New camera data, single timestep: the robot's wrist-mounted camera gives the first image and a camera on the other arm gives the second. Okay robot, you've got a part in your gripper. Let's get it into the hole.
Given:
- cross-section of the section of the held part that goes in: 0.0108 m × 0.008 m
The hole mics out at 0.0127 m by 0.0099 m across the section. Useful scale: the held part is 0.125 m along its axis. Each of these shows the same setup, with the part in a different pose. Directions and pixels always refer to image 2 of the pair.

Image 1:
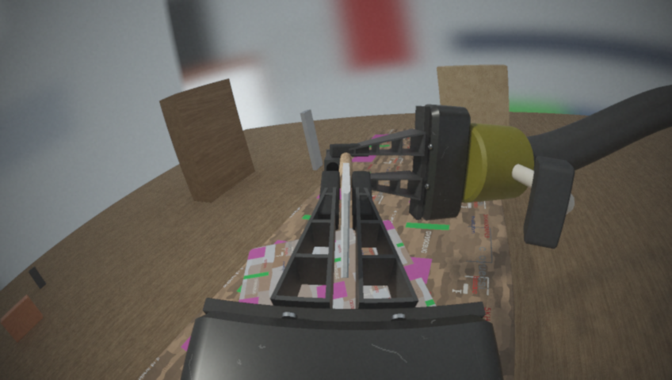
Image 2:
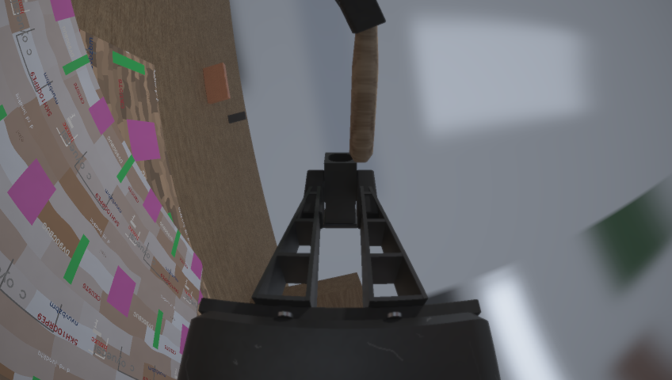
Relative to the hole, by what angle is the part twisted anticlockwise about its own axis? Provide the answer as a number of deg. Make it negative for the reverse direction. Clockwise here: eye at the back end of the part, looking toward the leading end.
0

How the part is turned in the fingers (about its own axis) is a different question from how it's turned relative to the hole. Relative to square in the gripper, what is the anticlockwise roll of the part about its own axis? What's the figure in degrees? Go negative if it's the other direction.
0
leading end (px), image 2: (360, 160)

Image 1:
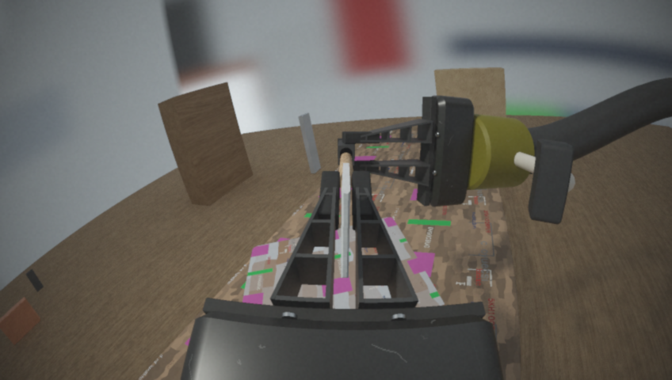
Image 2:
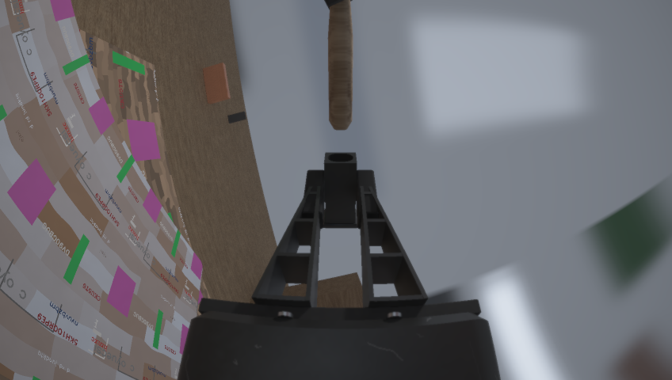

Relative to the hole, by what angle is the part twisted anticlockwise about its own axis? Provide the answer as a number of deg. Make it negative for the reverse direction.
0

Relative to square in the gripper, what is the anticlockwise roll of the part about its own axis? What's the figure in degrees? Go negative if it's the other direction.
0
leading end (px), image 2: (340, 128)

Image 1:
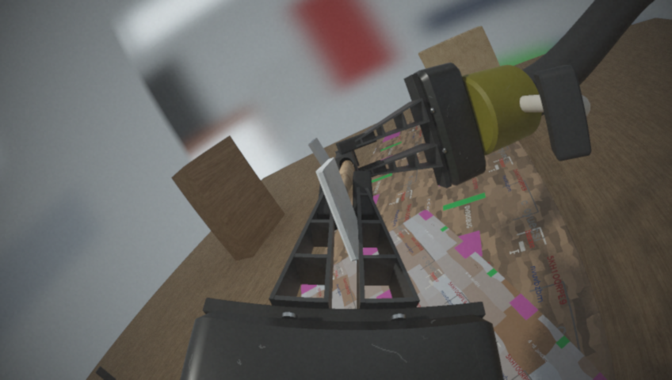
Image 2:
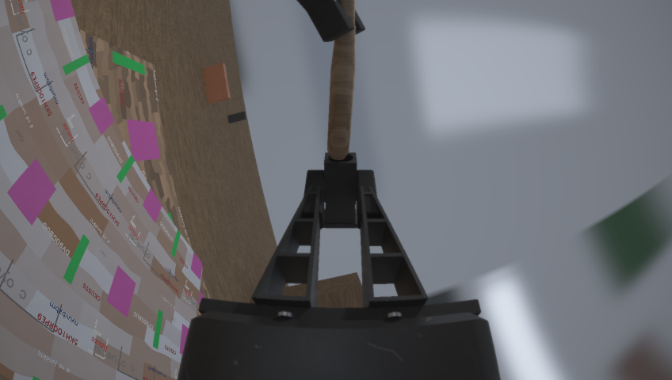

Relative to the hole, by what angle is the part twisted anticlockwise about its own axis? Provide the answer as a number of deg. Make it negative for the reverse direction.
0

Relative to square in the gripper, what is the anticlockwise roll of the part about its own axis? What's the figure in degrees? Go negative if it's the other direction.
21
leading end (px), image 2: (337, 157)
